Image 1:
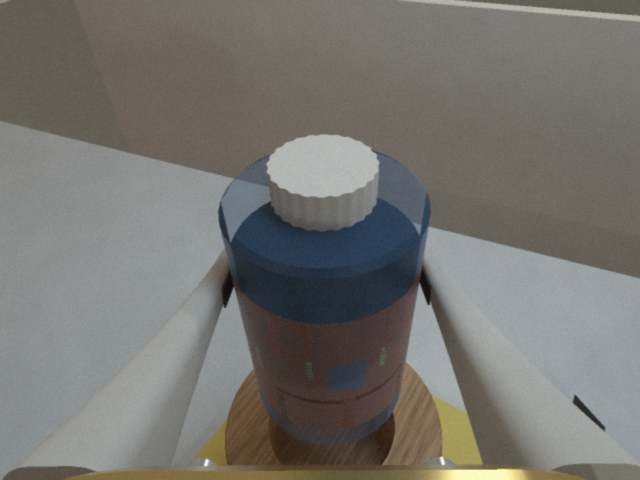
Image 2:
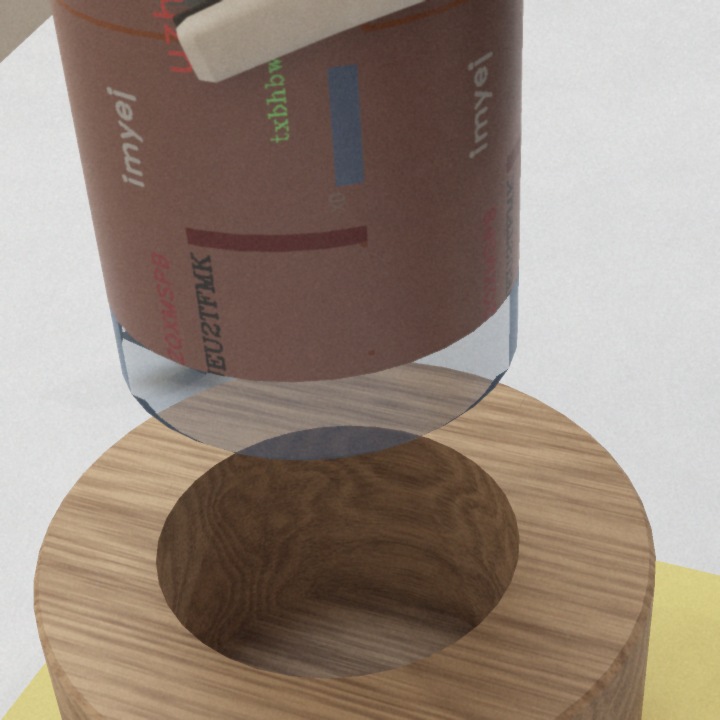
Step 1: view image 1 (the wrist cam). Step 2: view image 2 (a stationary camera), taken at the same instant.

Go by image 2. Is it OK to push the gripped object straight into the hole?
Yes. It's lined up and straight, so slide it straight in.
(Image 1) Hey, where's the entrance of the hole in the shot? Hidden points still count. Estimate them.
[331, 420]
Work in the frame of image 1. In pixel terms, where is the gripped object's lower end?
[329, 376]
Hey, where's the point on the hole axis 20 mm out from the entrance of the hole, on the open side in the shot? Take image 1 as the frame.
[330, 402]
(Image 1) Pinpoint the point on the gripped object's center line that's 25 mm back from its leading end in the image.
[328, 345]
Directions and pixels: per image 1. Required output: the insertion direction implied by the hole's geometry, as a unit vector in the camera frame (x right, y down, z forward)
[0.04, 0.73, 0.68]
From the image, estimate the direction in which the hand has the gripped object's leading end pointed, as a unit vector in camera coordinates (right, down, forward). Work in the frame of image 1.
[0.03, 0.73, 0.68]
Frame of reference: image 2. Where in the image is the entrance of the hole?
[337, 538]
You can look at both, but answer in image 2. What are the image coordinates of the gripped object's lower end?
[319, 341]
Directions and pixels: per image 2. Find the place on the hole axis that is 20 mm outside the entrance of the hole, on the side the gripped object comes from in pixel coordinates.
[330, 455]
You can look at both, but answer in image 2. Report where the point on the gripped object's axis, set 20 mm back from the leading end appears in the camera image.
[310, 237]
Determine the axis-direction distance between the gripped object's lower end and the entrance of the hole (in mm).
44.4
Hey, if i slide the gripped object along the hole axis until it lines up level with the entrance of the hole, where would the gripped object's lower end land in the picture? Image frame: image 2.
[336, 538]
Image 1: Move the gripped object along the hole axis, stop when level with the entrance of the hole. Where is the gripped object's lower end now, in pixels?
[331, 420]
